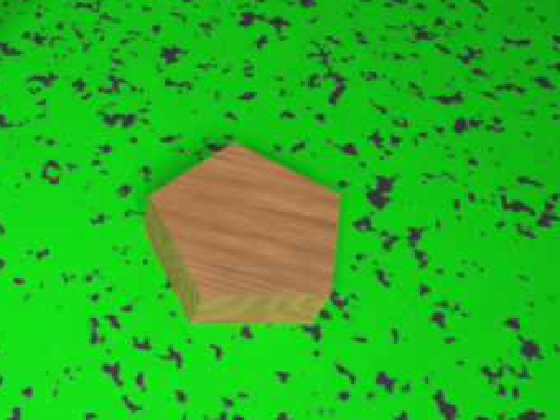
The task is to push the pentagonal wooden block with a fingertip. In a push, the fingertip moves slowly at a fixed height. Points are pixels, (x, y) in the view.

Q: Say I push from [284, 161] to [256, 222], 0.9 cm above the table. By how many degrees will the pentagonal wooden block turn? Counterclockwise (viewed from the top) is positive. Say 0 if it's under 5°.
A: 0
